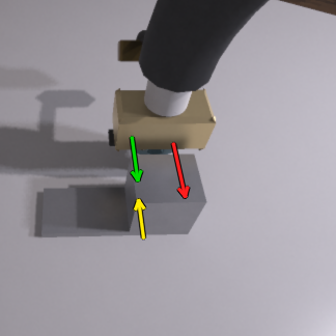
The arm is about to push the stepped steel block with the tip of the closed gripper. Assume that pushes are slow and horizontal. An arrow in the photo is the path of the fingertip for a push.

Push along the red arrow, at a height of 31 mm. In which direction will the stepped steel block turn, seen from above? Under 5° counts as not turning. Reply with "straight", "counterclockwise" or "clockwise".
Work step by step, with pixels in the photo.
The push goes from [173, 143] to [185, 196].
In the photo, it goes mostly down.
The center of mass is at [147, 198].
The push's line passes right of the center of mass.
Pushing down, right of the center of mass, turns it clockwise.
Answer: clockwise
